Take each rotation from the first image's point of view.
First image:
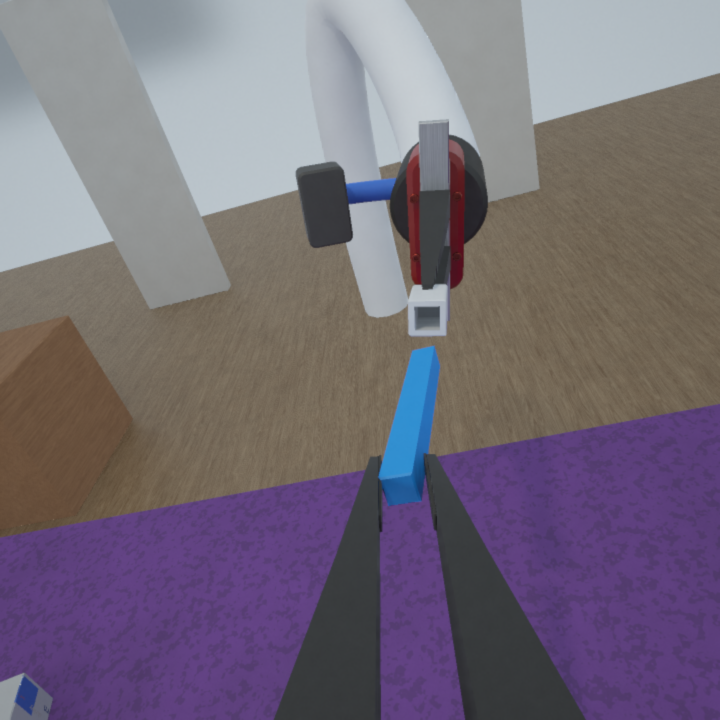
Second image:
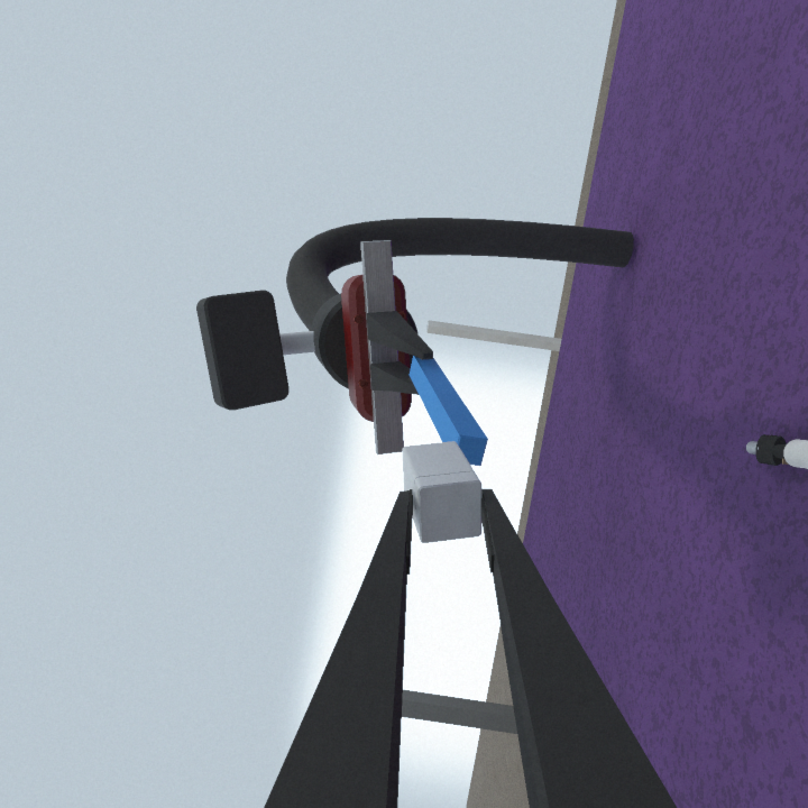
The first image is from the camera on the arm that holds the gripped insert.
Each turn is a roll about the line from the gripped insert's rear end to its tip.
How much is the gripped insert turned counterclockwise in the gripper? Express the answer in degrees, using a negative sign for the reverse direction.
14
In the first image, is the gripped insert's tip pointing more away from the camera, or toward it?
Away
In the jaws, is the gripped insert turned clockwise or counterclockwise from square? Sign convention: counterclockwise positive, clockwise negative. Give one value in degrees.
14
